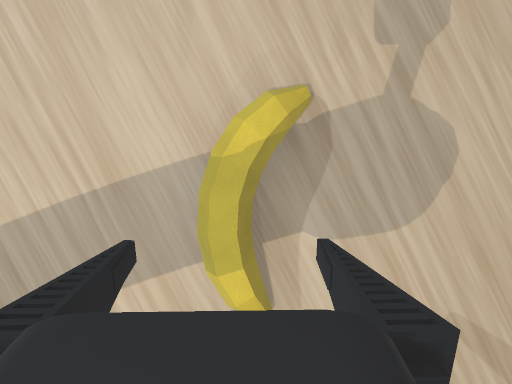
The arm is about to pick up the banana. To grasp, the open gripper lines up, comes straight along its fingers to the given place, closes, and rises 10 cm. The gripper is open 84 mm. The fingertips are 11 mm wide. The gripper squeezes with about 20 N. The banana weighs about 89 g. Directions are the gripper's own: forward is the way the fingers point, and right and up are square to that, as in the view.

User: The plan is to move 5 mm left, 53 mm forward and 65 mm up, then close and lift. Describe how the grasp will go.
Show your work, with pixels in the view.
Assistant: Open fingertips: [143, 100] and [295, 100]
Their height above the table: 36 mm
Way in: clear.
Between the pads: nothing. They close 9 mm short of it.
Answer: The fingers miss it, and close on air.

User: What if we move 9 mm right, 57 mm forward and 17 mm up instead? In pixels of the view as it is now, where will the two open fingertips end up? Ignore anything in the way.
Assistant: [176, 182] and [315, 181]
